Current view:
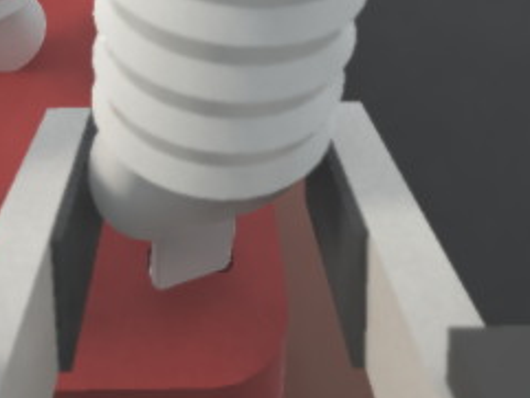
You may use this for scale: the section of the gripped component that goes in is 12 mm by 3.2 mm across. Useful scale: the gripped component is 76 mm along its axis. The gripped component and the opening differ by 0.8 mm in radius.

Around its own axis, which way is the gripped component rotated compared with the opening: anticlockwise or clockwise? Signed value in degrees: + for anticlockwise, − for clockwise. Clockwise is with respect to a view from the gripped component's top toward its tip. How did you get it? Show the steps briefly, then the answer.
Across its tip, its midline runs from (153, 281) to (224, 257)
Matched to the opening, that would run from (151, 266) to (227, 271)
So it's rolled about 21° anticlockwise
Answer: 21
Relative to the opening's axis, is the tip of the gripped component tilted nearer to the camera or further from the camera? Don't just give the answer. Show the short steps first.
If it were straight, the gripped component would be seen about 34° from end-on
It's seen about 33° from end-on
Its top leans 34 - 33 = 1° nearer to the camera, so its tip points further from the camera
Answer: Further
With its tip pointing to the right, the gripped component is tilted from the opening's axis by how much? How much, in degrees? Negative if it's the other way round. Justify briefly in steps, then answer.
Tip at (189, 269)
30 mm back along its center line: (209, 118)
If it were straight, that would be at (183, 113)
The difference has a component of 25.6 px to the right
At about 7.8 px/mm, that's 25.6 / 7.8 = 3.3 mm
Its top leans asin(3.3 / 30) = 6° that way, so its tip points to the left
Answer: -6
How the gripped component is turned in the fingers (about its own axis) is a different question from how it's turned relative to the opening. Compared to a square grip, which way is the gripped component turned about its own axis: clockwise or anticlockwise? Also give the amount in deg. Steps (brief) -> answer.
Across its tip, its midline runs from (153, 281) to (224, 257)
Square in the fingers, that would run from (151, 266) to (227, 271)
So it's rolled about 21° anticlockwise
Answer: Anticlockwise, 21°
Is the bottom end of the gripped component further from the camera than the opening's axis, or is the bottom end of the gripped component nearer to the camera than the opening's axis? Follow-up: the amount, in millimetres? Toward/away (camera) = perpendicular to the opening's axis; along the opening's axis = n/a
Nearer, 4.3 mm
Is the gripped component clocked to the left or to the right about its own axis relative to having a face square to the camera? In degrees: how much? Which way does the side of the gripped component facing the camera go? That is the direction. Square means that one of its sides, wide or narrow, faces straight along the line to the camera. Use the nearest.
Right, 29°
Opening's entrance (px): (189, 258)
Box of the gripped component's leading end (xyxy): [151, 250, 226, 288]
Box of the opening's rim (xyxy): [145, 242, 234, 273]
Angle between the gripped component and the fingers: 74°
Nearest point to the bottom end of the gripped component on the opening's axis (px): (189, 242)
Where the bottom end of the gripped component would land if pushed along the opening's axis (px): (190, 285)
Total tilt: 6°
